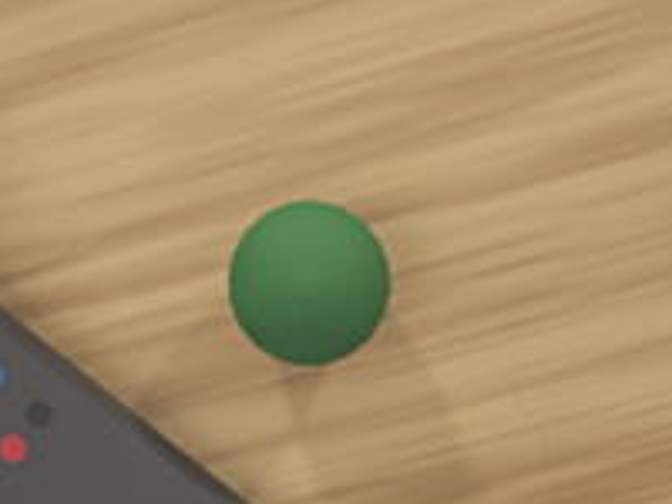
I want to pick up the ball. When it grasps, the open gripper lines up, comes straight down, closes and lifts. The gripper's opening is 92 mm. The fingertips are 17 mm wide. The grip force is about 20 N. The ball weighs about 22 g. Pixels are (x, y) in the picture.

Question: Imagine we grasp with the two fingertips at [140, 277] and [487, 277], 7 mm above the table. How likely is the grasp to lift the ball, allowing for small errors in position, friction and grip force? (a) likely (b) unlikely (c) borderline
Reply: a
